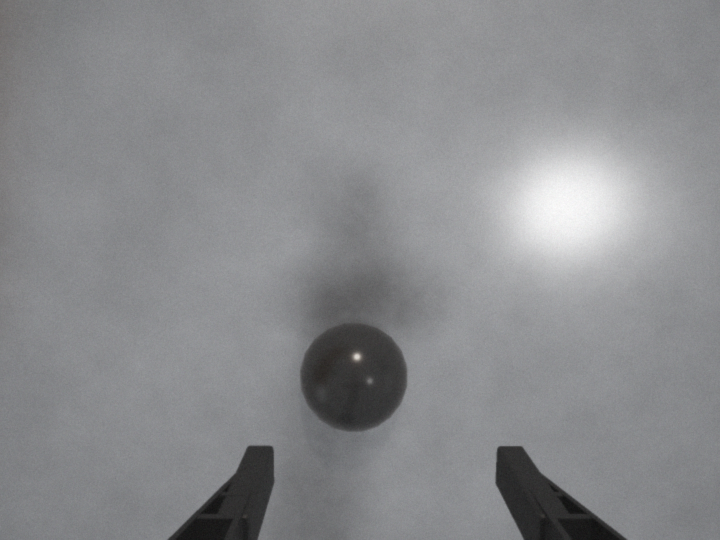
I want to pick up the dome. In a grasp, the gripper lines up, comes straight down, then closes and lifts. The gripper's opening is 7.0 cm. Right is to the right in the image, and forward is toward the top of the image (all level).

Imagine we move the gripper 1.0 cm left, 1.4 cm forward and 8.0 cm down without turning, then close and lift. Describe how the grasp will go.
It slips out of the fingers as they lift.

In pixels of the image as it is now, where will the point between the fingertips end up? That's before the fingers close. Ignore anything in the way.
[354, 346]

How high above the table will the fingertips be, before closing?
1.7 cm
